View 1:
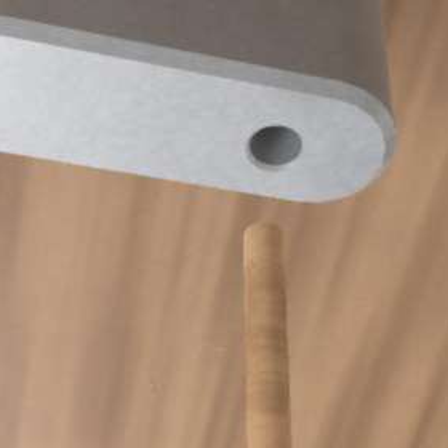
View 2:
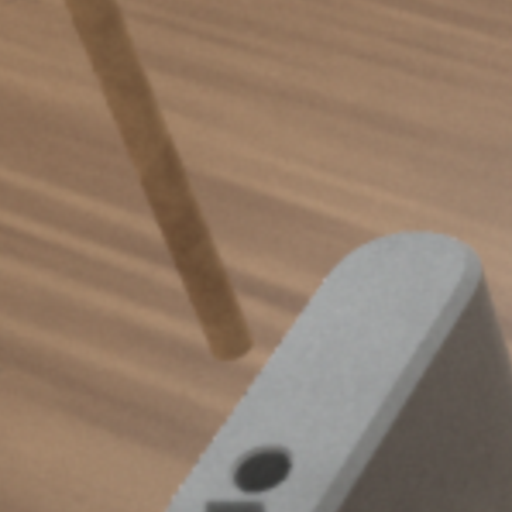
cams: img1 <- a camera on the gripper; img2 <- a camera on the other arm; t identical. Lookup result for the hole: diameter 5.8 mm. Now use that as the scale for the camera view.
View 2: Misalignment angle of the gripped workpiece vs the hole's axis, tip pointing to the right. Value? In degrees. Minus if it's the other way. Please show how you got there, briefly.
Tip at [233, 346]
30 mm back along its center line: [123, 80]
If it were straight, that would be at [123, 80]
The difference has a component of 0.0 px to the left
At about 11.8 px/mm, that's 0.0 / 11.8 = 0.0 mm
Its back end leans asin(0.0 / 30) = 0° that way
Answer: 0

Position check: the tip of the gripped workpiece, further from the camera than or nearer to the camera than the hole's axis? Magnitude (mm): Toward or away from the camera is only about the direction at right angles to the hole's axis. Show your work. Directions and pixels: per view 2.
View 2: tip at [233, 346], hole at [260, 468]
View 1: tip at [263, 236], hole at [276, 148]
Let g be the gap along the axis, d the offset away from view 2's camera, and s the offset to the right in view 2
s ≈ 2.0 mm
In view 2 it looks 11.4 mm out along the axis: 0.78 g + 0.63 d = 11.4
In view 1 it looks -1.6 mm across the axis (right is positive): -0.89 d - 0.46 s = -1.6
Solving: g = 14.0 mm, d = 0.8 mm
Answer: Further, 0.8 mm
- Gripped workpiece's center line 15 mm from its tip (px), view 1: [267, 352]
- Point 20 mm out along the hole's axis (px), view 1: [281, 289]
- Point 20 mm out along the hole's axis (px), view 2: [194, 310]
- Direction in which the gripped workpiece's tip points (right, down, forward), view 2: [0.34, 0.76, 0.55]
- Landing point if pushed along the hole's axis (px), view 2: [278, 455]
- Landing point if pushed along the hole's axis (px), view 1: [260, 139]

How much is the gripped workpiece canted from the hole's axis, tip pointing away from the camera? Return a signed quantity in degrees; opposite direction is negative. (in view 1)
0
